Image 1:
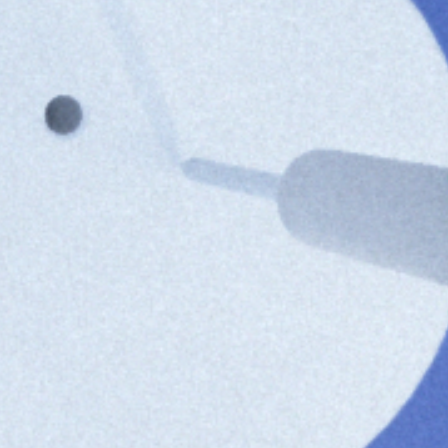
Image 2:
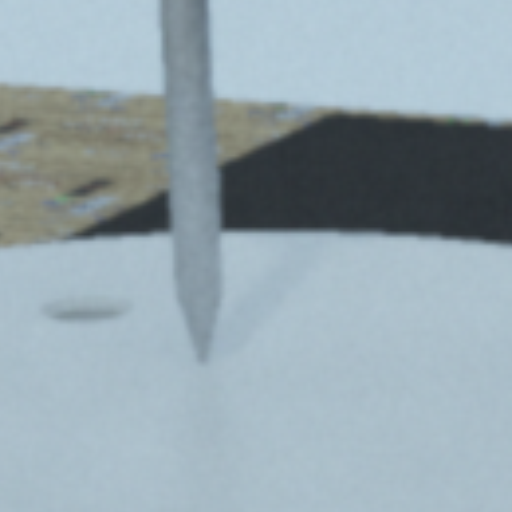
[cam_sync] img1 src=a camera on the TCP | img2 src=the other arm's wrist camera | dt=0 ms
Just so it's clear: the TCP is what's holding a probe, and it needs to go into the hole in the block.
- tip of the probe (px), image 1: [180, 165]
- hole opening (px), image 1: [65, 115]
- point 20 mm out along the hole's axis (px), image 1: [115, 123]
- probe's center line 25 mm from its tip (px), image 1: [258, 183]
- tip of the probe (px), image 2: [202, 362]
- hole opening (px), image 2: [86, 308]
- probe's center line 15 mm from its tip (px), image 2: [192, 153]
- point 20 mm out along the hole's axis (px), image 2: [69, 41]
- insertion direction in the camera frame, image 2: [0.03, 0.91, 0.40]
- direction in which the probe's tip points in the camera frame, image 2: [0.03, 0.91, 0.41]
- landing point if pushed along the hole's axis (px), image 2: [203, 364]
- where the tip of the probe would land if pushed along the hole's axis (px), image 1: [179, 165]

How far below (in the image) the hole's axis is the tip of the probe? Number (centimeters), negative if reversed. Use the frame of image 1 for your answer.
0.39

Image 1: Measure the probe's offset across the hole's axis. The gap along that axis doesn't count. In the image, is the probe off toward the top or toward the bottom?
Bottom

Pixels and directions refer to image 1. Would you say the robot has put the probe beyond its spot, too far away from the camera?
Yes

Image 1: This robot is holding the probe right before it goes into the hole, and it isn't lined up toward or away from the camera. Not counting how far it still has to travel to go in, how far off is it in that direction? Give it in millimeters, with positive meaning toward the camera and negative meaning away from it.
-18.3 mm
